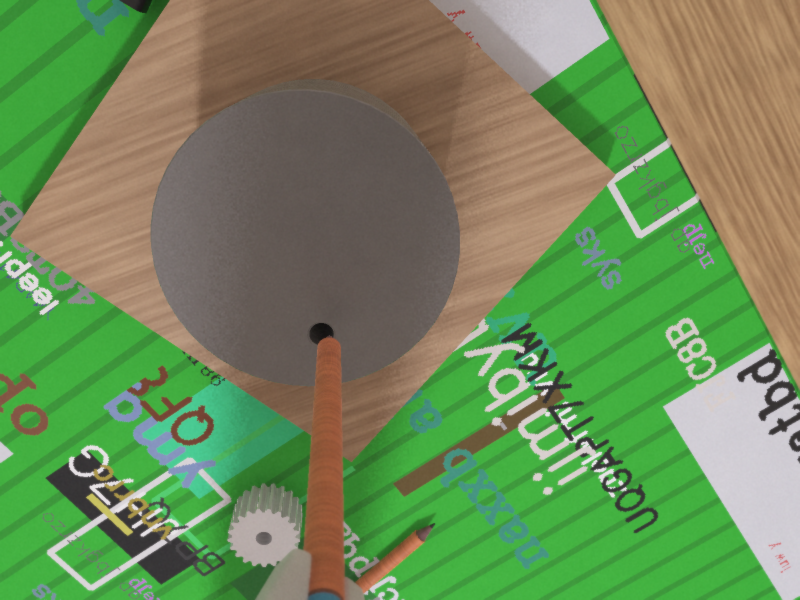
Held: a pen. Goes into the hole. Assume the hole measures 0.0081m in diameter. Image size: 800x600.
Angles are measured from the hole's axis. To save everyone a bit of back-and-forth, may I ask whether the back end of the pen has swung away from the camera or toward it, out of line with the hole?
Toward
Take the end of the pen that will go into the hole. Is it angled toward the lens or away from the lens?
Away from the lens
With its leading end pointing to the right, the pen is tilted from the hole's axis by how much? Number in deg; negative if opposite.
-1
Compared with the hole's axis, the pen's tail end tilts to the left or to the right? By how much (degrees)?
1° right
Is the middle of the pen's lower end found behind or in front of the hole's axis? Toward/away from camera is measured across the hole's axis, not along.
in front
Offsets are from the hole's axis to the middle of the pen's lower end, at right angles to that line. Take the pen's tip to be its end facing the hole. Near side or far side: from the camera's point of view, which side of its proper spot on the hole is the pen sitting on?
Near side
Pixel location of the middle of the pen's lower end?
[329, 335]
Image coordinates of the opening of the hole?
[321, 334]
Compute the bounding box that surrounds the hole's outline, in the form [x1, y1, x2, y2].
[309, 323, 333, 346]
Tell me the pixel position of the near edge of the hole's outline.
[322, 323]
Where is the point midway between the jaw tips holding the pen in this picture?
[319, 574]
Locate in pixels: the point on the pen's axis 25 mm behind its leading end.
[328, 367]
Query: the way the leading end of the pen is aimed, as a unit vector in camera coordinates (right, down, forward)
[-0.09, -0.32, 0.94]
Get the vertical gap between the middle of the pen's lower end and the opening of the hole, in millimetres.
6
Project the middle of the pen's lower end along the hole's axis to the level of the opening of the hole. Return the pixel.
[330, 328]
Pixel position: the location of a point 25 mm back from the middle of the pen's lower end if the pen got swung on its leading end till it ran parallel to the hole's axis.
[326, 370]
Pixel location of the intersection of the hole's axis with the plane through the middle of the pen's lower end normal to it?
[320, 342]
